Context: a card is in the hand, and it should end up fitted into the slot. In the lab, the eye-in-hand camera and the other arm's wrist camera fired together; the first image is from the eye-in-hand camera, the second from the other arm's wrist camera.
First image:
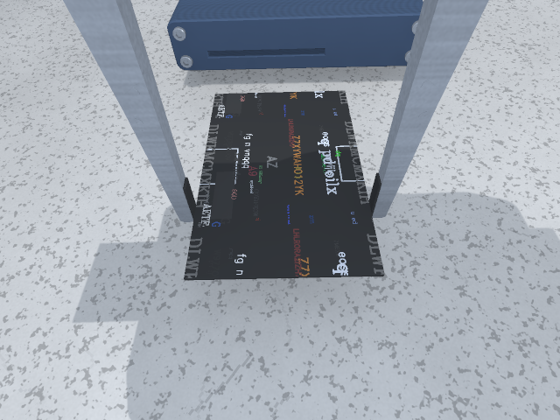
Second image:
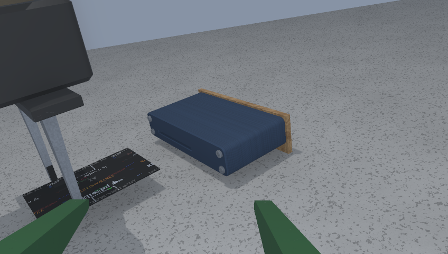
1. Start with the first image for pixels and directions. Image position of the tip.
[279, 92]
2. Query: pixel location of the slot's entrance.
[265, 53]
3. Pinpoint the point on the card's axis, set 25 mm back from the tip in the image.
[280, 131]
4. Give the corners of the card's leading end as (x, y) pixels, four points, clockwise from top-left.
[218, 93], [341, 90], [341, 92], [218, 95]
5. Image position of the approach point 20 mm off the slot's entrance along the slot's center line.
[263, 76]
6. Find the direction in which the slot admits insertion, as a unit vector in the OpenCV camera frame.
[0.03, -0.78, 0.62]
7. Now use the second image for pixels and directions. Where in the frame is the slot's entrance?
[173, 139]
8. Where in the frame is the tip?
[143, 157]
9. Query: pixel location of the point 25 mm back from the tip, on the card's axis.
[114, 171]
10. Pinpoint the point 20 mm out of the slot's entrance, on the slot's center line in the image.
[153, 148]
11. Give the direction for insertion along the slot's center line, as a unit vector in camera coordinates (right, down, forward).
[0.77, -0.36, 0.52]
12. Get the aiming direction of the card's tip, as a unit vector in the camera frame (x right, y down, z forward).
[0.75, -0.37, 0.55]
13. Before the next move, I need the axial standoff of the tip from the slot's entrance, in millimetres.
34
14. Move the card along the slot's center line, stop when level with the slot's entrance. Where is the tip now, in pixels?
[178, 141]
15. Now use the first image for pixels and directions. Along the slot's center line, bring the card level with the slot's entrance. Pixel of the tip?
[281, 51]
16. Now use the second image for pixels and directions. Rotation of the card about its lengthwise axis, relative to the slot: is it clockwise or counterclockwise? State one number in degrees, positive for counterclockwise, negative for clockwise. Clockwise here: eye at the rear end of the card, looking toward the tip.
-1
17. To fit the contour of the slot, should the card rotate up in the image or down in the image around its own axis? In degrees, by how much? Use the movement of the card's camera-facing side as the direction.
1° up
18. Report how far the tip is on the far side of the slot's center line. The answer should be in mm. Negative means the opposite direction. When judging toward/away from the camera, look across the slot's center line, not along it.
-7
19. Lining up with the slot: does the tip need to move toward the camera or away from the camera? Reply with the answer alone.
Away
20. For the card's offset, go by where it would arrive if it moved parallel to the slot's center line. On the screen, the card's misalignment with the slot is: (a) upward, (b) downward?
(b) downward
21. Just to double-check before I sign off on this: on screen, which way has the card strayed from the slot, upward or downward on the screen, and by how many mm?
Downward, 3 mm
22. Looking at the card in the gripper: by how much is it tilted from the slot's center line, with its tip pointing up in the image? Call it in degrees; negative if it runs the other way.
1
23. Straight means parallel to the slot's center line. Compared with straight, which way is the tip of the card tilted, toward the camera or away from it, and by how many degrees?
Away from the camera, 2°
